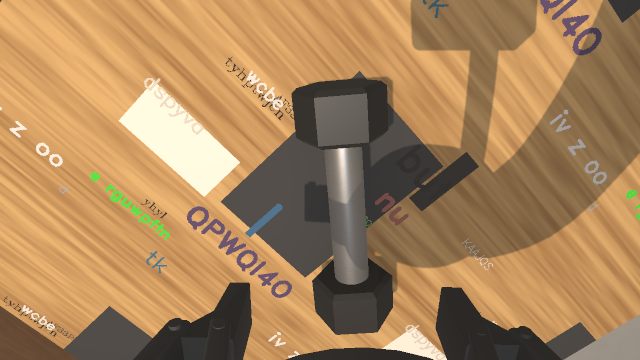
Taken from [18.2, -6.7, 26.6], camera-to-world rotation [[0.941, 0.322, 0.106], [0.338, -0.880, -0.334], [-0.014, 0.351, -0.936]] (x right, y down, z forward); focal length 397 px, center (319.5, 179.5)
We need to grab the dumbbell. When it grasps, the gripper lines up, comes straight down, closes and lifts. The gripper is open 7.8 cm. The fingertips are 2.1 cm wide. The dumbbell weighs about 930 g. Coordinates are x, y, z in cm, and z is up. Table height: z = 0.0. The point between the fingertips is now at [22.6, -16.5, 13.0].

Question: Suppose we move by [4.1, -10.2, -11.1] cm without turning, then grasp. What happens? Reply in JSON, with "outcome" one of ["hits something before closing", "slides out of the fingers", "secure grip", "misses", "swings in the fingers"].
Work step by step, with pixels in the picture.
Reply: Open fingertips: [290, 329] and [390, 331]
Their height above the table: 1.9 cm
Way in: clear.
Between the pads: nothing. They close 0.9 cm to the side of it.
Answer: {"outcome": "misses"}

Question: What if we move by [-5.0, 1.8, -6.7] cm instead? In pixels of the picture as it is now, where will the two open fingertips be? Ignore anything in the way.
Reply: [194, 174] and [336, 177]

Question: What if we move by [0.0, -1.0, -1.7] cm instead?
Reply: [251, 297] and [418, 301]

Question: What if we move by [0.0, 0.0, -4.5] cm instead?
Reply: [266, 248] and [415, 251]
